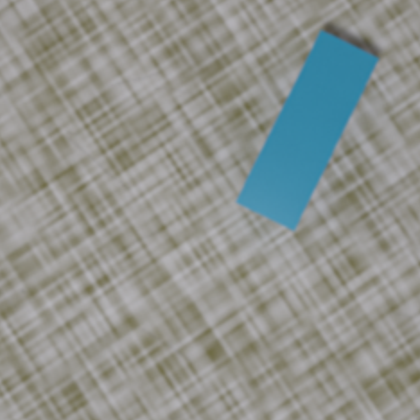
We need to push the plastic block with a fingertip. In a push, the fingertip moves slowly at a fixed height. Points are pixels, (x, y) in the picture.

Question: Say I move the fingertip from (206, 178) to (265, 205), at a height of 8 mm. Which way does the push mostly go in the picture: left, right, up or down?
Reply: right

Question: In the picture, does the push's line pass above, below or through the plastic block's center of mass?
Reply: Below it

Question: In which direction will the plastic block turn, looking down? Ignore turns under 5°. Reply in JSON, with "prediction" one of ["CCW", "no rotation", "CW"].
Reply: {"prediction": "CCW"}
